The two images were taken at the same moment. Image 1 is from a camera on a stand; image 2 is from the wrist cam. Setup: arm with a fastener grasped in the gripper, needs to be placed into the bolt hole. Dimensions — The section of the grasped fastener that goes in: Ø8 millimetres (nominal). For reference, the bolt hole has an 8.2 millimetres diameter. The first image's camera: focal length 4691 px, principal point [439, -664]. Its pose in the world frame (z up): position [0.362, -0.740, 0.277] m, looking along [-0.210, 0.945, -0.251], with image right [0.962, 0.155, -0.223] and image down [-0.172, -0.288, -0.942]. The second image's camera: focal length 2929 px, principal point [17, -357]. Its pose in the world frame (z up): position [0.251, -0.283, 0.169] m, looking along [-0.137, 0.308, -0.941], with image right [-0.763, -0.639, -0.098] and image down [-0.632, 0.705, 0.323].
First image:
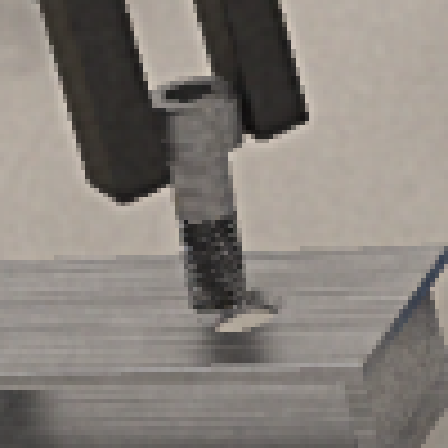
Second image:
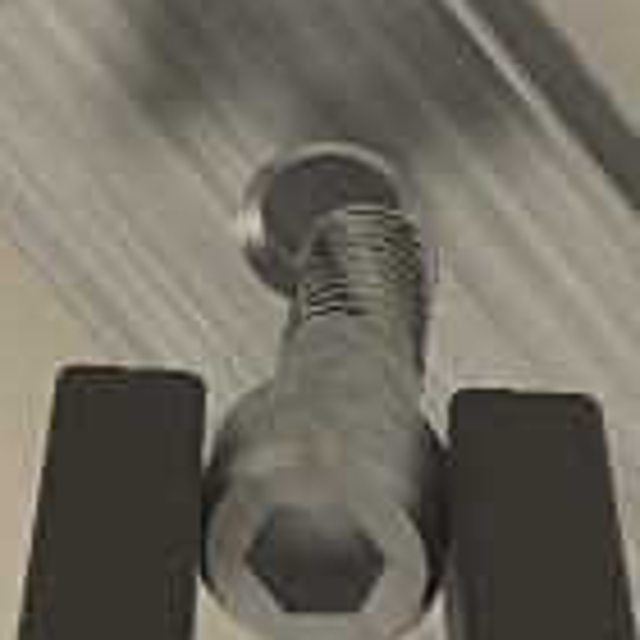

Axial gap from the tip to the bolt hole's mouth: 2.0 mm
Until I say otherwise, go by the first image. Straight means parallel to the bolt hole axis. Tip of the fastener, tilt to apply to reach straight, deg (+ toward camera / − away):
-3°
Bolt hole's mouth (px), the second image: [330, 226]
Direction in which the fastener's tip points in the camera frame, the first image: [0.13, 0.97, 0.20]
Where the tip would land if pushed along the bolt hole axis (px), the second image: [369, 243]
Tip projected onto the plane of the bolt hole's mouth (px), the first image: [223, 316]
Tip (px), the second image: [370, 260]
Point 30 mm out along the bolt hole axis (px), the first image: [186, 97]
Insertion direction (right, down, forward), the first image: [0.22, 0.94, 0.25]
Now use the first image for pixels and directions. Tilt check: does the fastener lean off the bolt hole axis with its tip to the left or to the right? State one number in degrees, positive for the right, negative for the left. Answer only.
-6
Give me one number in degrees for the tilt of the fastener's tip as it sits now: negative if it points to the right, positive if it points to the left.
+6°
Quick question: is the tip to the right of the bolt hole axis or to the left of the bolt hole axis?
Left
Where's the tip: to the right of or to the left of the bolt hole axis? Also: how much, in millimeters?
2.5 mm left
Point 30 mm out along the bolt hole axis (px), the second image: [332, 541]
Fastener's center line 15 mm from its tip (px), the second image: [343, 407]
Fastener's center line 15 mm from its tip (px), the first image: [203, 191]
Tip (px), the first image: [219, 302]
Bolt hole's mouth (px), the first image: [242, 310]
